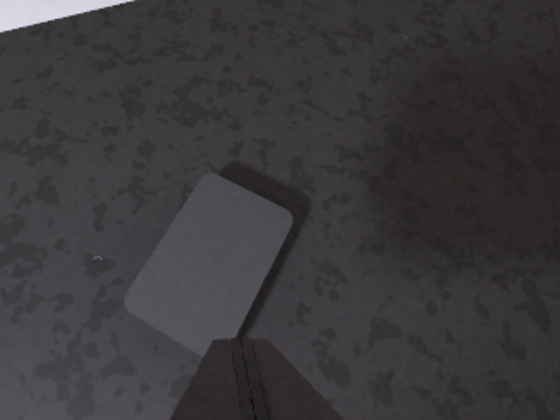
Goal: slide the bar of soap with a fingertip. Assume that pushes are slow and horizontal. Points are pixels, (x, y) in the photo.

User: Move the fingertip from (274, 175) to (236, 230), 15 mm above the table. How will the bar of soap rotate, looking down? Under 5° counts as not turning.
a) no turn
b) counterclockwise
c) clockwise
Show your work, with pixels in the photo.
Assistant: In the photo, it goes mostly down.
The center of mass is at (212, 265).
The push's line passes through the center of mass.
Pushing down, through the center of mass, slides it with almost no turn.
Answer: a
